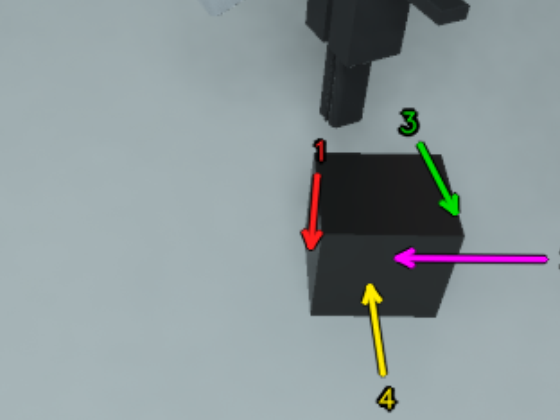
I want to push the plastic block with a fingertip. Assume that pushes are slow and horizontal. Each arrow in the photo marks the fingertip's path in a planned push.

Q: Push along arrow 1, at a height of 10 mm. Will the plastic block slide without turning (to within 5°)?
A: No
